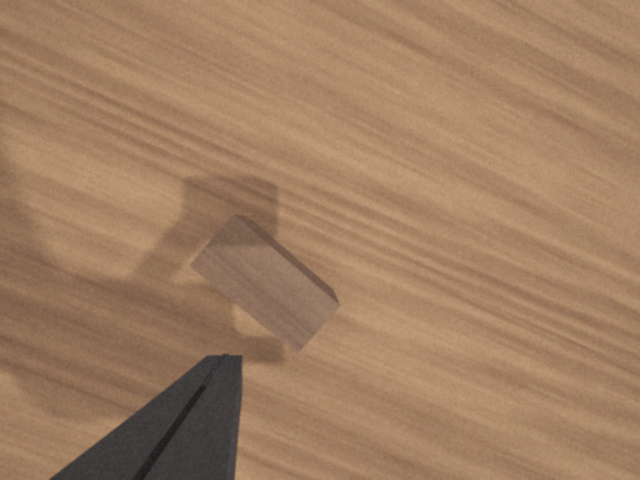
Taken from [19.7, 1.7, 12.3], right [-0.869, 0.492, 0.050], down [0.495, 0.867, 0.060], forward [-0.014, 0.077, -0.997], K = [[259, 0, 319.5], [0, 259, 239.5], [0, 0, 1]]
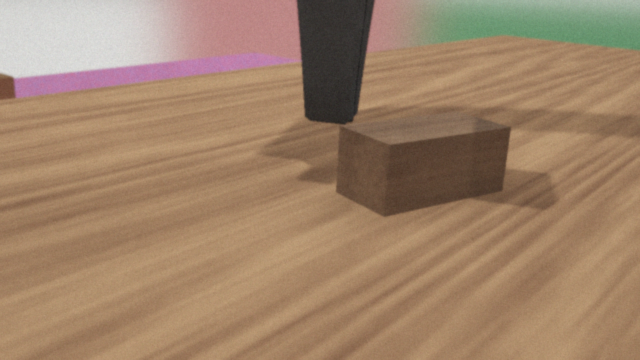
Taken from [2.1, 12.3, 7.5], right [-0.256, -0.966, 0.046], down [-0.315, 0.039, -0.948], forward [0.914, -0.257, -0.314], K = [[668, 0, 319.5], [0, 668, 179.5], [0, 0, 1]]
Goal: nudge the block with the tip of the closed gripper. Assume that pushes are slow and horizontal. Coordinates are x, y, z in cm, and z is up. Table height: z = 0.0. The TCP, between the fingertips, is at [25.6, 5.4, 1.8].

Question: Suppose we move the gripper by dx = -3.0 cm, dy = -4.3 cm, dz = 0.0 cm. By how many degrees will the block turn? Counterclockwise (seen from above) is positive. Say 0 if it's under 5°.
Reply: -39
